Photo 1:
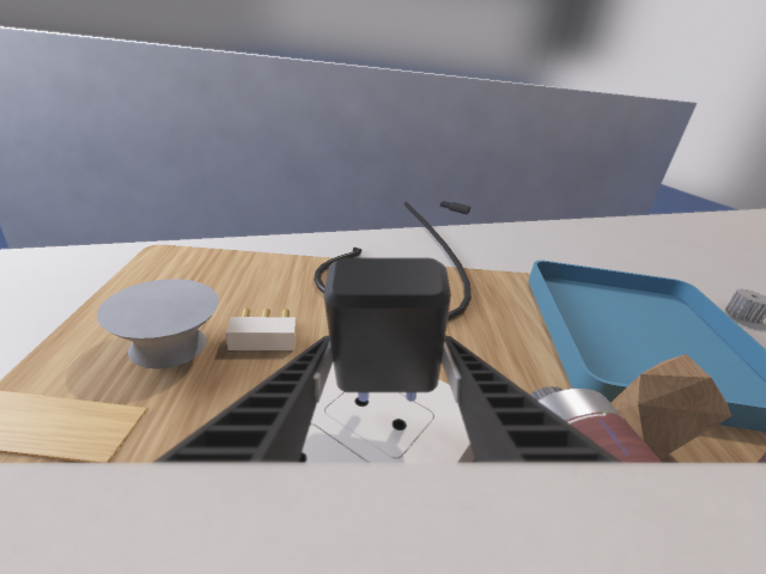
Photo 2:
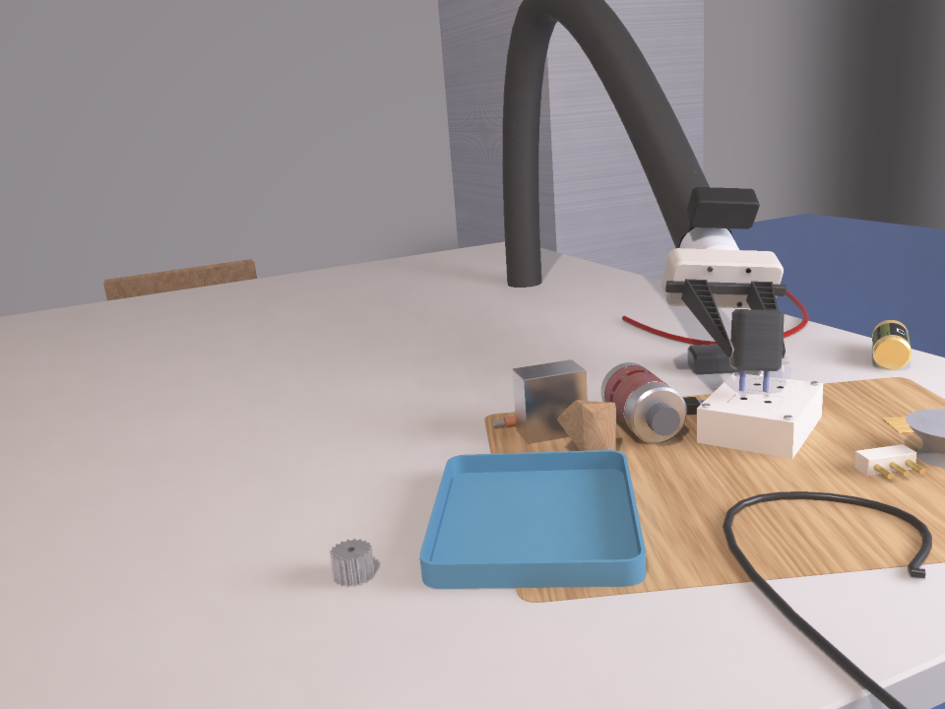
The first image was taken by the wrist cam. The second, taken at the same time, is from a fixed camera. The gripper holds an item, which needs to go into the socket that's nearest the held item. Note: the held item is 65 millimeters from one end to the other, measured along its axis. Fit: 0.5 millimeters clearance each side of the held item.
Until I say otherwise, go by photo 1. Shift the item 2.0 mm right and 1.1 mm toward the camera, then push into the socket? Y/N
No. That move goes the wrong way. Swing the item's tail end 5° right and 14° away from the camera, pivoting on its tip. Twist it 36° clockwise, as seen from its tail end. Shift the item 2.0 mm left and 1.1 mm toward the camera. Then guide it straight in.

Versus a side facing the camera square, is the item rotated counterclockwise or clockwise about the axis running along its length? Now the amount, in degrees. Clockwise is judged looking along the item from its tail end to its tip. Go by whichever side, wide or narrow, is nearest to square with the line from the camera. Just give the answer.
0°
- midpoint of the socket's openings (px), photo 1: (380, 412)
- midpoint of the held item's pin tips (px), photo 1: (387, 397)
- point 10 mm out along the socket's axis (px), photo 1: (382, 394)
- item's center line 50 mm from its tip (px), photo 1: (387, 311)
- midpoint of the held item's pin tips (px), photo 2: (753, 391)
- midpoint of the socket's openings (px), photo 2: (755, 400)
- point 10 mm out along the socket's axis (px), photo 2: (755, 388)
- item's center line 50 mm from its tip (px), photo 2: (757, 328)
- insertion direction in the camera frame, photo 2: [0.08, 0.95, 0.29]
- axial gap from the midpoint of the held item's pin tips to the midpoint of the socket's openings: 7.9 mm
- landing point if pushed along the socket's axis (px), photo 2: (753, 400)
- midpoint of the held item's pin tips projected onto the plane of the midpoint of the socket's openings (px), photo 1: (385, 411)

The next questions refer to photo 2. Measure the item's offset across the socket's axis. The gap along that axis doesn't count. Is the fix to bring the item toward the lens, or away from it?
Away from the lens, 1.5 mm.

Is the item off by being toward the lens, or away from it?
Toward the lens, 1.5 mm.
